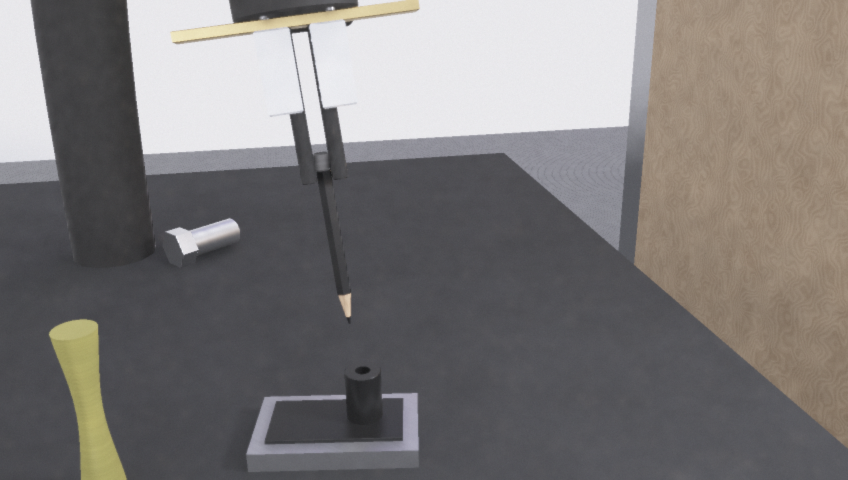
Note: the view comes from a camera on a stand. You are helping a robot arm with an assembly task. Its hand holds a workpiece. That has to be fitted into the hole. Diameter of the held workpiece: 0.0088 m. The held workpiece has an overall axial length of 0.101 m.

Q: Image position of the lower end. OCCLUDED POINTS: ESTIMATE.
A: (349, 323)

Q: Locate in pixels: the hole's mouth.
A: (362, 370)

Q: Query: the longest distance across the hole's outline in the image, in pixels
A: 16

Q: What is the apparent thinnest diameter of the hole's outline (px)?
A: 8

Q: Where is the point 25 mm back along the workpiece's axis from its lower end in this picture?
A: (342, 283)

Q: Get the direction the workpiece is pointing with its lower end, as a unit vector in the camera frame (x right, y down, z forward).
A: [0.14, 0.97, 0.21]

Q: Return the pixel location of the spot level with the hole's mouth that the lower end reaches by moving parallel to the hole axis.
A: (352, 371)

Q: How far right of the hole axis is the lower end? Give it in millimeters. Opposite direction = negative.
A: -6.2

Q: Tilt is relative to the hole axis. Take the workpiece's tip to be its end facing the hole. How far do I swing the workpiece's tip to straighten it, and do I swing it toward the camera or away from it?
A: 9°, away from the camera

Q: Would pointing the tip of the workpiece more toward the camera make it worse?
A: Yes

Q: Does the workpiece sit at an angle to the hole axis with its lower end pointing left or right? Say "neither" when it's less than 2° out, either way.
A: Right

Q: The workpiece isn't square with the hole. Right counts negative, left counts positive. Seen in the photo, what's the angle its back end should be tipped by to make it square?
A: -6°

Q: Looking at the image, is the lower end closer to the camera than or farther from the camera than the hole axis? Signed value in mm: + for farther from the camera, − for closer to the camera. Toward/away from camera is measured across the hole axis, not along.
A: -0.7
